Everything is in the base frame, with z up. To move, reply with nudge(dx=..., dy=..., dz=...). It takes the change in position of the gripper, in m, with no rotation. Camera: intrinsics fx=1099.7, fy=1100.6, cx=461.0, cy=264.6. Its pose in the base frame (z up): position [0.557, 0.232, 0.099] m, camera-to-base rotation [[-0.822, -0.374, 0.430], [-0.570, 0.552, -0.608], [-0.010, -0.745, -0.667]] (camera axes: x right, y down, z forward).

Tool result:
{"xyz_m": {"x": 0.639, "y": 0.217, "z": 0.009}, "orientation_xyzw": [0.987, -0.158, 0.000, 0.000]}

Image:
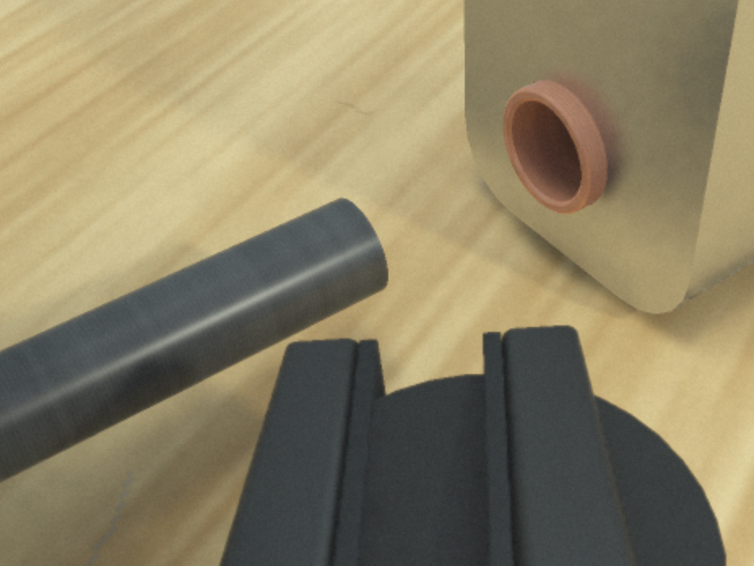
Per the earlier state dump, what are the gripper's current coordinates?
{"x": 0.639, "y": 0.217, "z": 0.009}

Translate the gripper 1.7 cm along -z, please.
nudge(dx=0.000, dy=0.000, dz=-0.017)
